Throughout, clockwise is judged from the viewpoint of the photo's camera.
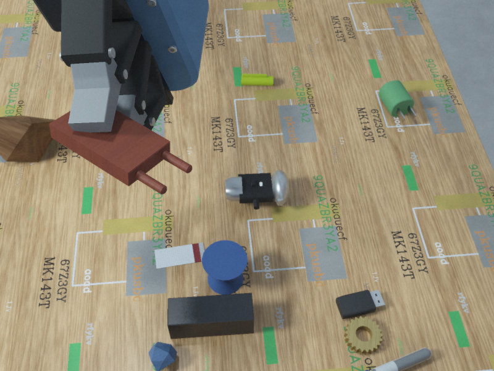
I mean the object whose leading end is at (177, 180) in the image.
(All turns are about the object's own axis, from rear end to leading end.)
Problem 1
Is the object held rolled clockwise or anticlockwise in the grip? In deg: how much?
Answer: clockwise, 24°
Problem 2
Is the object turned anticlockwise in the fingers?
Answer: no
